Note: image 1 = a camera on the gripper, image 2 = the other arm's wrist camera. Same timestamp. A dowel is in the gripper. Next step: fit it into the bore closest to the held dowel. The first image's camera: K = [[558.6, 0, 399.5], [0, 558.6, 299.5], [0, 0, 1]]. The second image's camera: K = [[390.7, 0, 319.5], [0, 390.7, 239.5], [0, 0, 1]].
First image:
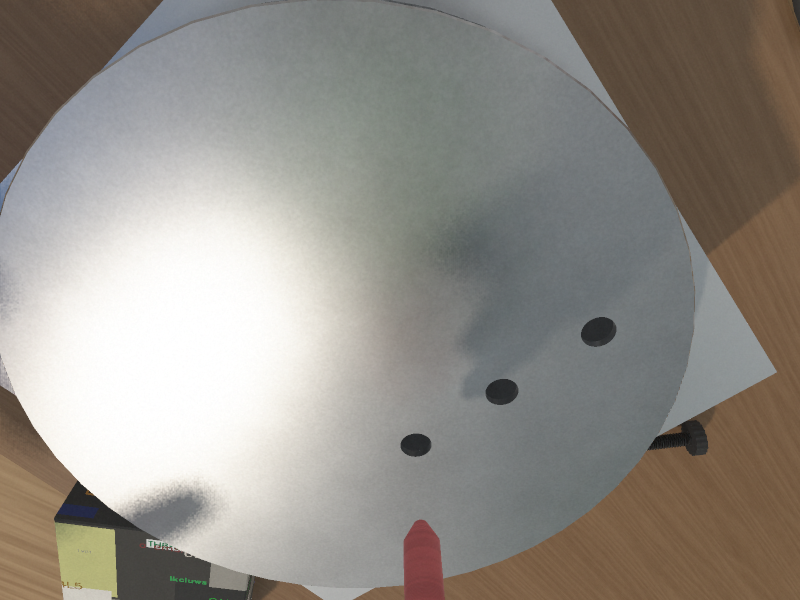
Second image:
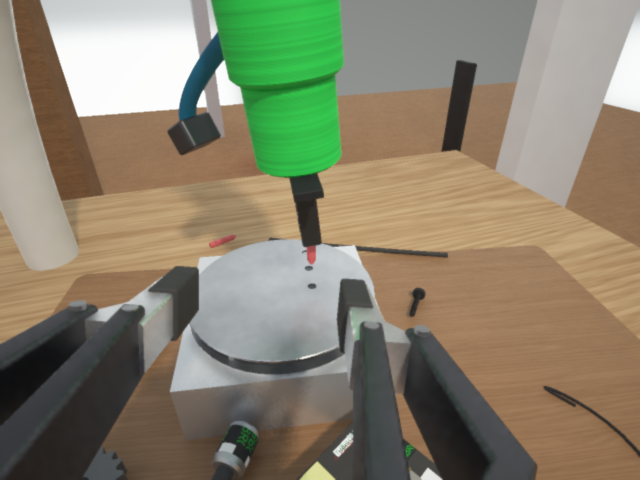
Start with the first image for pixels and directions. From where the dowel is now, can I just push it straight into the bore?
Yes. It's lined up and straight, so slide it straight in.
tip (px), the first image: x=420, y=524
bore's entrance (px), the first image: x=415, y=445
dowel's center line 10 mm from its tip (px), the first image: x=422, y=565
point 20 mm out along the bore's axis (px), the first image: x=419, y=508
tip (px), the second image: x=311, y=263
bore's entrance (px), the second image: x=312, y=286
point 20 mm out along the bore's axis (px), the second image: x=311, y=267
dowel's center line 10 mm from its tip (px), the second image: x=311, y=253
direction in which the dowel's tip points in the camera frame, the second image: [0.01, 0.84, 0.54]
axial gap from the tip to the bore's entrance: 24.4 mm
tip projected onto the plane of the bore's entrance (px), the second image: x=312, y=286
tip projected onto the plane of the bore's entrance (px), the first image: x=416, y=445
